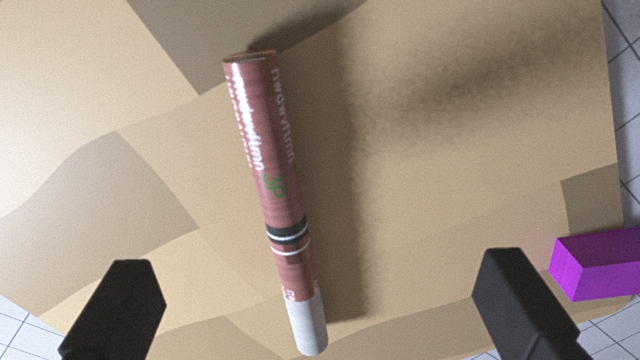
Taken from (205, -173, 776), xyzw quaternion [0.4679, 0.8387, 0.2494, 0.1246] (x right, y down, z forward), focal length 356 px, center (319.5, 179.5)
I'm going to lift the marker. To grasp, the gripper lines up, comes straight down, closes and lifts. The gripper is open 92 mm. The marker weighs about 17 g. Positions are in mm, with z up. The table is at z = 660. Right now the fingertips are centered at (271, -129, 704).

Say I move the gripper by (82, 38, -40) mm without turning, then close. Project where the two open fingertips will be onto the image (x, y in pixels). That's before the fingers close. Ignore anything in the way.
(206, 343) and (383, 337)

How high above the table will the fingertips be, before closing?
5 mm

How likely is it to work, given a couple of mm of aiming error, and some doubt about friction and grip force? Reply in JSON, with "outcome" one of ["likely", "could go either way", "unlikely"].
{"outcome": "likely"}
